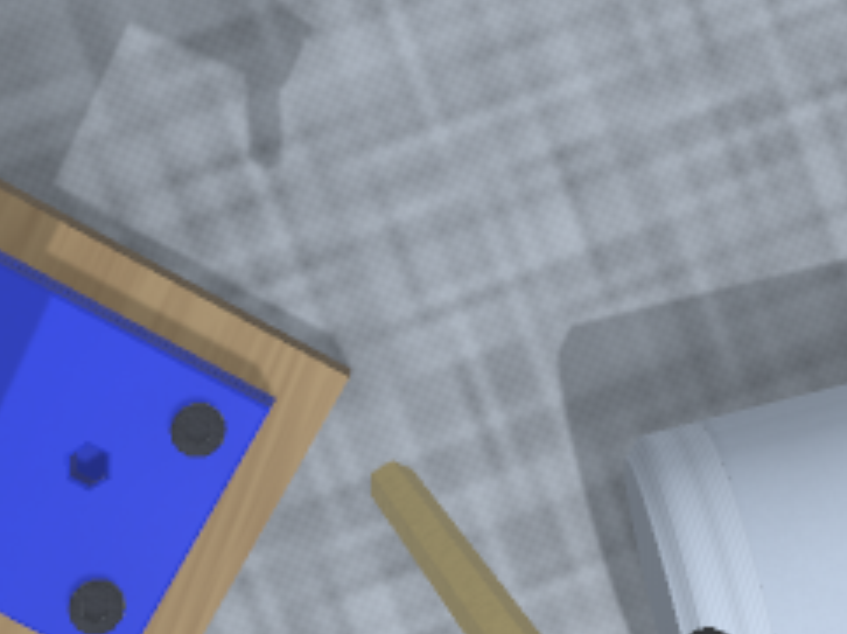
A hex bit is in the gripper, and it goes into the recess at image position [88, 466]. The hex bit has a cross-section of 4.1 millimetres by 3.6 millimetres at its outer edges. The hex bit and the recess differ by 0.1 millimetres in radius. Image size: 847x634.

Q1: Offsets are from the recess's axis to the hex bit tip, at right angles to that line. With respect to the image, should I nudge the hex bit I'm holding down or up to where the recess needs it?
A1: down
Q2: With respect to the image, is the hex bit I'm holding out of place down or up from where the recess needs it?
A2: up
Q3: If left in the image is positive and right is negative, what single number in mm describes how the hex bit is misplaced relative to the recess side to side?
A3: -32.6 mm
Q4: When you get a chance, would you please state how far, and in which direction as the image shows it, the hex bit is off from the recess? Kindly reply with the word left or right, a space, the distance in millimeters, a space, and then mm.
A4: right 32.6 mm
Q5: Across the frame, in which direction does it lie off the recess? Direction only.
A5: right
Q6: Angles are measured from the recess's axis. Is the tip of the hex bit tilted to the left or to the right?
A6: The tip is tilted to the left.
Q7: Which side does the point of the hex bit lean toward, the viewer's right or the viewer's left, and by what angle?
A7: The viewer's left, 13.0°
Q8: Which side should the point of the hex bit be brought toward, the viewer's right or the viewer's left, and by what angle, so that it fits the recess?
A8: The viewer's right, 13.0°
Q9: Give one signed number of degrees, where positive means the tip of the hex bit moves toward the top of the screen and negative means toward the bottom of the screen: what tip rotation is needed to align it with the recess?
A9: -8.0
